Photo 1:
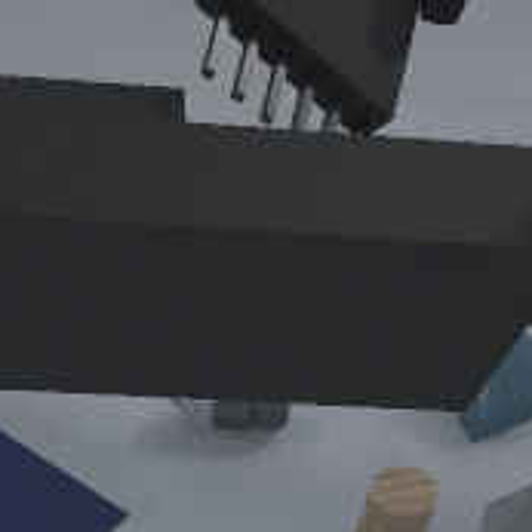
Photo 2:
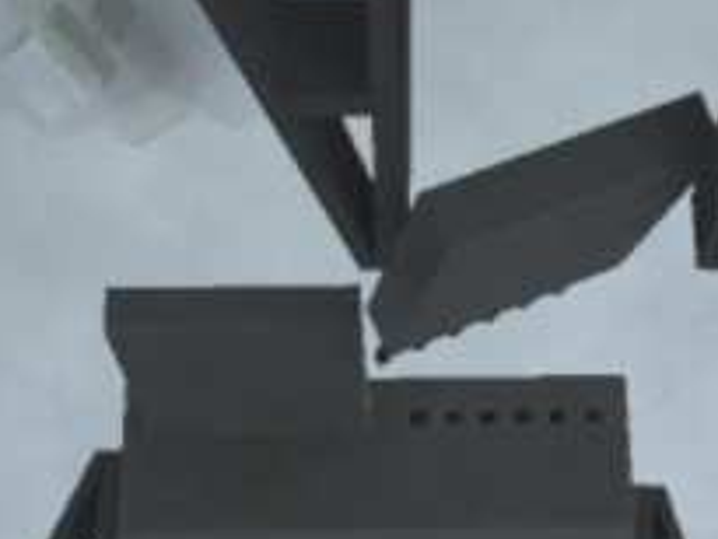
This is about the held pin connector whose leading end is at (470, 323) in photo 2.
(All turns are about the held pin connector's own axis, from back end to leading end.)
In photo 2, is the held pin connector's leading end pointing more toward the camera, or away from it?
away
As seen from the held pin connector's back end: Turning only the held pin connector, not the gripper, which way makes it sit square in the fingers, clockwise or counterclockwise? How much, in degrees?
26 deg clockwise
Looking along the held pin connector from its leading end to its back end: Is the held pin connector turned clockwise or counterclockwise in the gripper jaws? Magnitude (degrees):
26 deg clockwise
